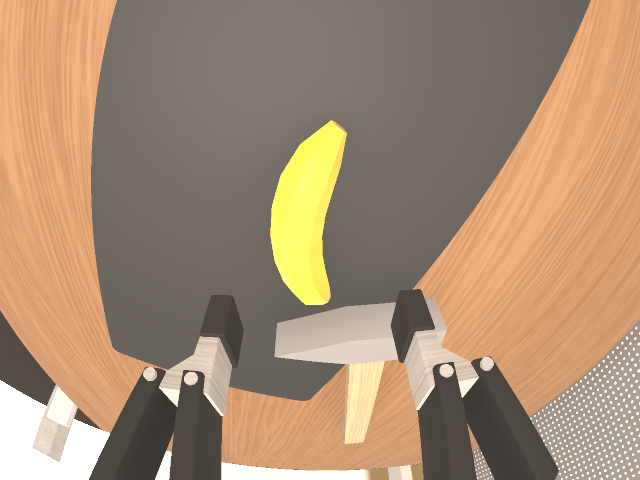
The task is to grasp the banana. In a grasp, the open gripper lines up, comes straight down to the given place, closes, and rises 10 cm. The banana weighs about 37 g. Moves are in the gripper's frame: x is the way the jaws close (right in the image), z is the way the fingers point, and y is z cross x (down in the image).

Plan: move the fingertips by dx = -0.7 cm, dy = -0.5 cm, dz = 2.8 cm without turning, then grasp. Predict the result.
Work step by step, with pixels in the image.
Open fingertips: (233, 260) and (368, 257)
Their height above the table: 3.1 cm
Way in: clear.
Between the pads: nothing. They close 0.8 cm short of it.
Answer: The fingers miss it, and close on air.
